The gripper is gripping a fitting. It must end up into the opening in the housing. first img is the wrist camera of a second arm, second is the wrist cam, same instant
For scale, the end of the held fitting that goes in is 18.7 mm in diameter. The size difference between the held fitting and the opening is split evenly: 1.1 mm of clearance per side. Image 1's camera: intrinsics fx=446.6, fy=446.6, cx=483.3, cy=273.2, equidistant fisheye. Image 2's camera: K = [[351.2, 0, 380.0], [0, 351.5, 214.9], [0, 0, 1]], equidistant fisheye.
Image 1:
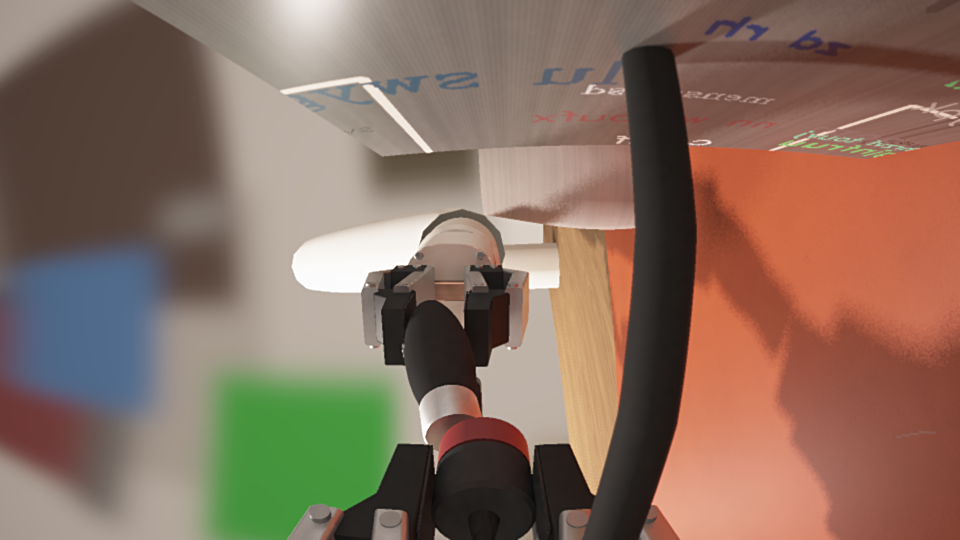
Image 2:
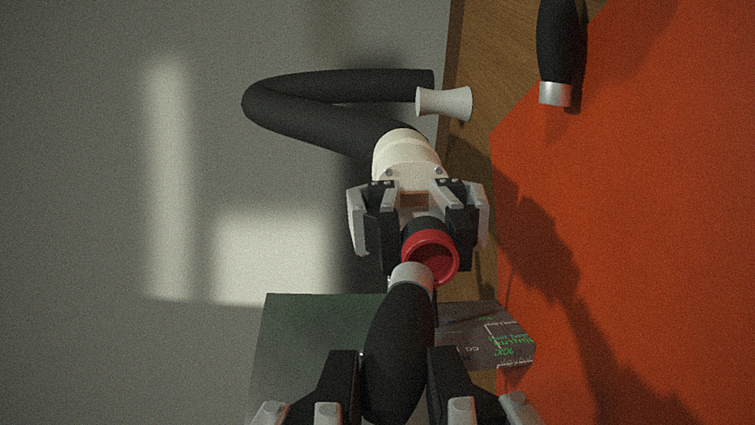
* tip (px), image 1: (454, 434)
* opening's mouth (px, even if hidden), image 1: (483, 451)
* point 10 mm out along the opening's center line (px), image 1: (483, 431)
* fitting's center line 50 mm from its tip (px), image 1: (435, 338)
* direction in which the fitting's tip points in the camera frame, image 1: [0.20, 0.46, -0.86]
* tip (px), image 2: (413, 276)
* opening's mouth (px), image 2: (431, 264)
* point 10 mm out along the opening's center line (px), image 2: (434, 276)
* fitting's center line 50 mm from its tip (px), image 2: (393, 374)
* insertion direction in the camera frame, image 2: [0.00, -0.38, 0.93]
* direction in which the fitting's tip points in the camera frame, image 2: [0.20, -0.55, 0.81]
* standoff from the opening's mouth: 4.4 mm
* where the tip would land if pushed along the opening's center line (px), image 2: (412, 271)
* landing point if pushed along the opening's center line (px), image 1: (453, 443)

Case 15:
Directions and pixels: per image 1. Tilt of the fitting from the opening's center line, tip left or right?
right

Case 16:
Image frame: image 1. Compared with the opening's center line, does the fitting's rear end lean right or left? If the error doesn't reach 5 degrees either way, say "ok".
left

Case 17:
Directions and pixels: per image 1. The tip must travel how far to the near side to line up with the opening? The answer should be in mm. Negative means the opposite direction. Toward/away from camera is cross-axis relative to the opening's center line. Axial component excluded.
-2.6

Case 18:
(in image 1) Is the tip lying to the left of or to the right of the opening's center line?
left

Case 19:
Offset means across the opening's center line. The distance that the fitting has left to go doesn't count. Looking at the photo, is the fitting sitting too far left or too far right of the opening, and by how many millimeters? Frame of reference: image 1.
Too far left, 8.8 mm

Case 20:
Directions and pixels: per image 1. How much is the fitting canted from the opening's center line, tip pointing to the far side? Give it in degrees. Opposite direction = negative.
10.6

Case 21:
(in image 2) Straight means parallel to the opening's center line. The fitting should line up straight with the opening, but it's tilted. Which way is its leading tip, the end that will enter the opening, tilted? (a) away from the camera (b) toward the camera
b

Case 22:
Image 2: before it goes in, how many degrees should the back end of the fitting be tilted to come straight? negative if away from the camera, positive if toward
+9.0°
